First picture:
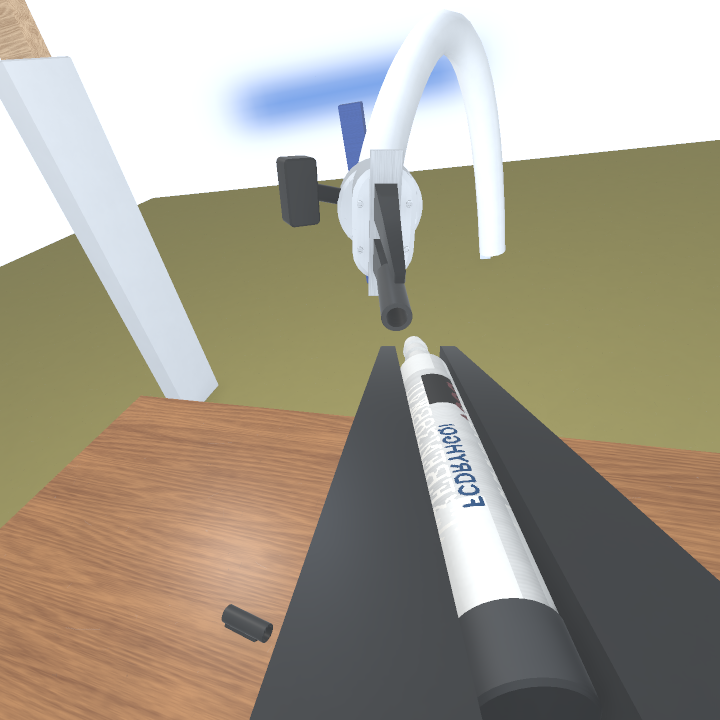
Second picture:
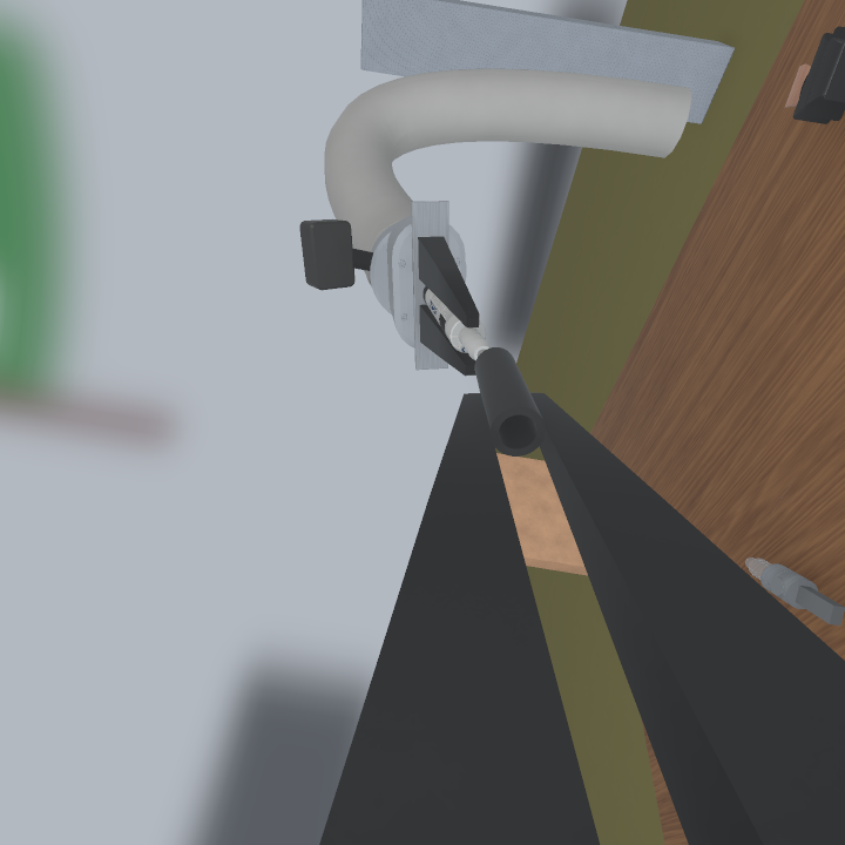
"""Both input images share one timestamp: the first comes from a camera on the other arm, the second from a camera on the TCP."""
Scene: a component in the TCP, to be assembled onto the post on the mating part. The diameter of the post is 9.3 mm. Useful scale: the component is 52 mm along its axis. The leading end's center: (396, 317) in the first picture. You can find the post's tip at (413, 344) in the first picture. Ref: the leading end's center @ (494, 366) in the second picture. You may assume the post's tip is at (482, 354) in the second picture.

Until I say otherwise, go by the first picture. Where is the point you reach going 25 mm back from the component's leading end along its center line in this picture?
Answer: (392, 295)
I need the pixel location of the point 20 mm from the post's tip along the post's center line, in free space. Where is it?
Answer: (408, 327)
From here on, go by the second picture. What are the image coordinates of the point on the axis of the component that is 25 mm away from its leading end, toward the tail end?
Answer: (504, 392)
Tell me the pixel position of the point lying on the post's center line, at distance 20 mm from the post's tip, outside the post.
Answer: (495, 371)
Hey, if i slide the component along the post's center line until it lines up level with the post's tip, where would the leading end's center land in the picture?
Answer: (477, 344)
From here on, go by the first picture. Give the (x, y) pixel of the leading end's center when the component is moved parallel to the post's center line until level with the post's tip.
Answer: (402, 339)
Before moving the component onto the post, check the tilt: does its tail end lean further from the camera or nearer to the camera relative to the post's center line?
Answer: Nearer
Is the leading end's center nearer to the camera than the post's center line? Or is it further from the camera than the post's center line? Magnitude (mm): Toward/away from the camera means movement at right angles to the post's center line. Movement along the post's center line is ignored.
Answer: 3.6 mm nearer
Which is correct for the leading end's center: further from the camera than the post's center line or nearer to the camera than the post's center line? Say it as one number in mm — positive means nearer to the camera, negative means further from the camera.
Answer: 3.6
